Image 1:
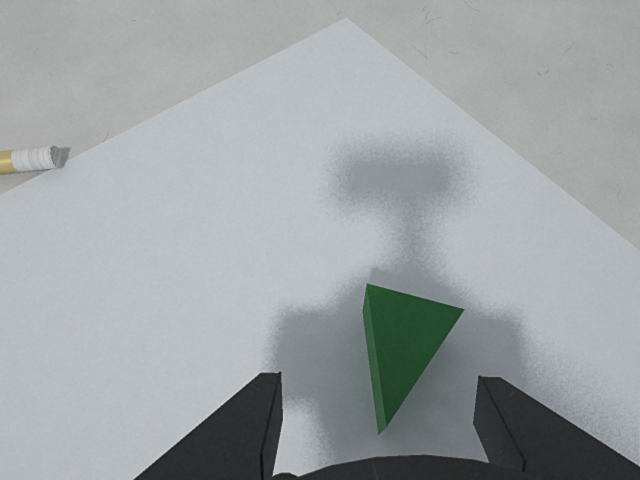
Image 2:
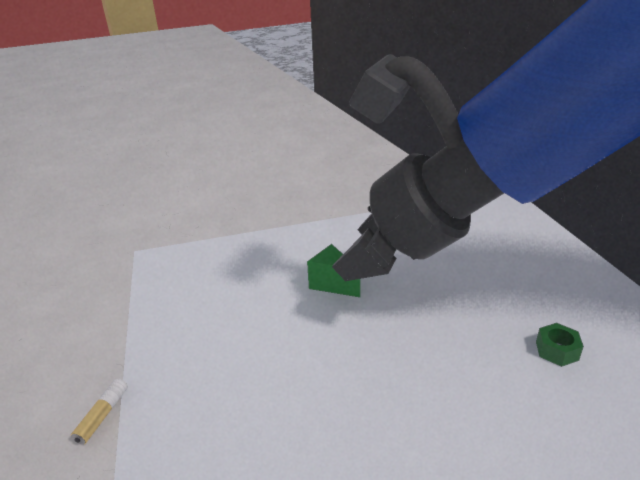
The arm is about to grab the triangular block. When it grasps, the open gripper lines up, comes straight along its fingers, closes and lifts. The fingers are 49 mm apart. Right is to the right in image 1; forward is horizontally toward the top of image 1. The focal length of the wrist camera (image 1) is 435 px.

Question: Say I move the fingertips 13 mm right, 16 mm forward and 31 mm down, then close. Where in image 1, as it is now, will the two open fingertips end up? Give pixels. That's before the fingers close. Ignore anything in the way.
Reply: (331, 360) and (479, 362)

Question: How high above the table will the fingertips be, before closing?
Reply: 14 mm

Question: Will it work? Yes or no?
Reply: Yes

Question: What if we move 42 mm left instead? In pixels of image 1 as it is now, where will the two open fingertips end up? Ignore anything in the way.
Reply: (121, 396) and (308, 400)

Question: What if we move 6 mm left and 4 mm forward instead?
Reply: (260, 378) and (448, 382)

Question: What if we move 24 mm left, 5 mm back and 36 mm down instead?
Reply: (220, 429) and (371, 432)

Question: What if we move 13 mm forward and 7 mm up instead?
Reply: (281, 339) and (474, 342)

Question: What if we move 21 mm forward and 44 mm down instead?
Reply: (298, 355) and (432, 357)

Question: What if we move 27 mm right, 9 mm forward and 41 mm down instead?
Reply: (373, 387) and (517, 390)

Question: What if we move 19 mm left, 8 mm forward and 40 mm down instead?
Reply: (241, 390) and (382, 393)

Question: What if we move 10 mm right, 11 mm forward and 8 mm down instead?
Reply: (322, 359) and (497, 362)
